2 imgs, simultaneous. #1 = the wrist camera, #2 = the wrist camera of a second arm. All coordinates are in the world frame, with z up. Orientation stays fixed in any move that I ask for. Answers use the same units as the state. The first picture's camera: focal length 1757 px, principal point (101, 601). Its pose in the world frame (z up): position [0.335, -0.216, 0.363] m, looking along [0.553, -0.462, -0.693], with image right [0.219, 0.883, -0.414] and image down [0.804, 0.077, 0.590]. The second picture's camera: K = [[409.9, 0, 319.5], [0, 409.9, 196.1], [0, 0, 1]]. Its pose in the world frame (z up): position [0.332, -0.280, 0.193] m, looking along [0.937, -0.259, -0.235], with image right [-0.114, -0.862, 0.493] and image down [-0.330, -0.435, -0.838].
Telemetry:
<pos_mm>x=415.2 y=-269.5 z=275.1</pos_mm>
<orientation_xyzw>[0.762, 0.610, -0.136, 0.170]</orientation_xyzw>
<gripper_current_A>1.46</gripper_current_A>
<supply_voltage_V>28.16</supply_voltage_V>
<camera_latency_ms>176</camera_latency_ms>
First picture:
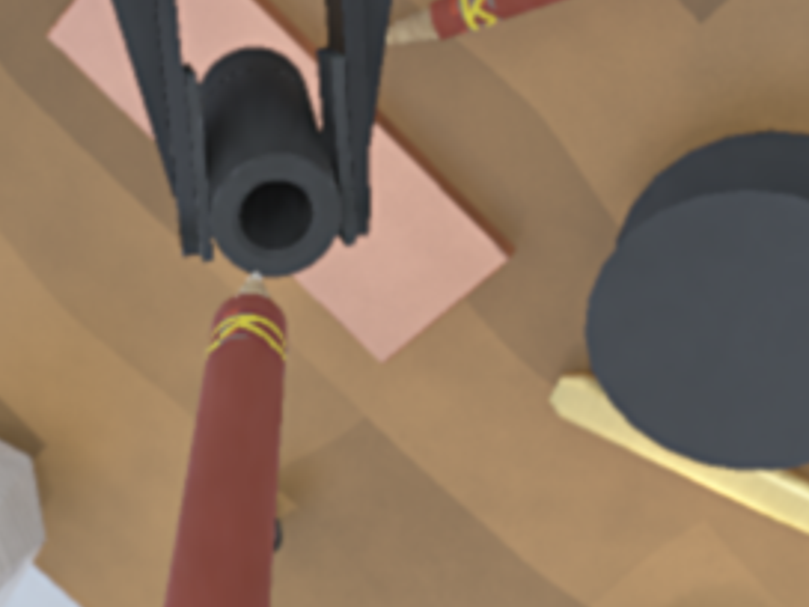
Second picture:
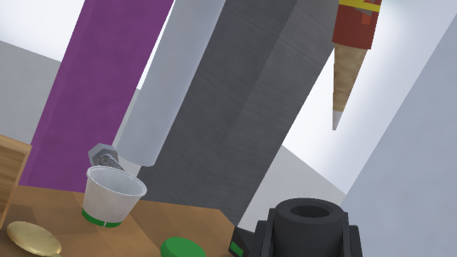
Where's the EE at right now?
x=415.2 y=-269.5 z=275.1

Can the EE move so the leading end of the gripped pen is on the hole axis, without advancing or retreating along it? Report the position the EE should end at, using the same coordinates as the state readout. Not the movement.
x=417.0 y=-266.0 z=273.5
